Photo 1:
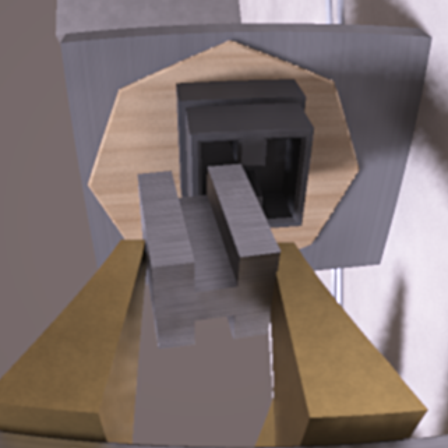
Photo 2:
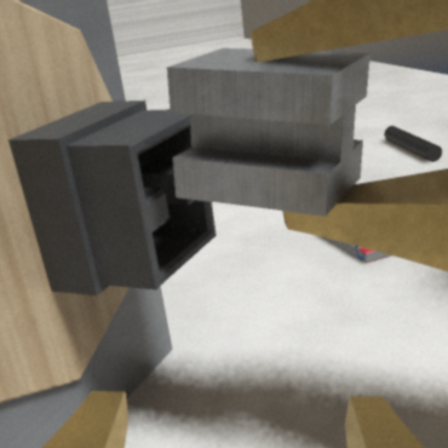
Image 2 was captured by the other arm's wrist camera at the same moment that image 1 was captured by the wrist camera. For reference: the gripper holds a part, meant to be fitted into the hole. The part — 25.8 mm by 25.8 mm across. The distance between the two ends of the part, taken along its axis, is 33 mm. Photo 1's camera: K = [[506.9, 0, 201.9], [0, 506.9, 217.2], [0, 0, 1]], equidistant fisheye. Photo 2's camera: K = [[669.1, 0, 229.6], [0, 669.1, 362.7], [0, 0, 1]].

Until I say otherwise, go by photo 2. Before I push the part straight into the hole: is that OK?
Not yet. Swing the part's rear end 5.1 deg up in the image, pivoting on its leading end. Shift the part 16.5 mm down in the image and 6.0 mm away from the camera. Then slide it straight in.
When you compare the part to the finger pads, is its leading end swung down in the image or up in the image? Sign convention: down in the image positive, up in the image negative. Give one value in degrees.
-11.7
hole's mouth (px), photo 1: (250, 184)
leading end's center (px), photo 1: (190, 210)
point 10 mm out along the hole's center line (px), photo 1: (257, 205)
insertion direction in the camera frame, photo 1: [-0.09, -0.61, 0.79]
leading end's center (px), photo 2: (199, 121)
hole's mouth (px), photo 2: (179, 196)
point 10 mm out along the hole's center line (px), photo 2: (217, 197)
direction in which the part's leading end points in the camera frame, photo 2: [-0.91, -0.20, 0.36]
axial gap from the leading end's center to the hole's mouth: 8.9 mm
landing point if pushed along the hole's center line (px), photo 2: (164, 122)
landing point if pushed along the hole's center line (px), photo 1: (187, 191)
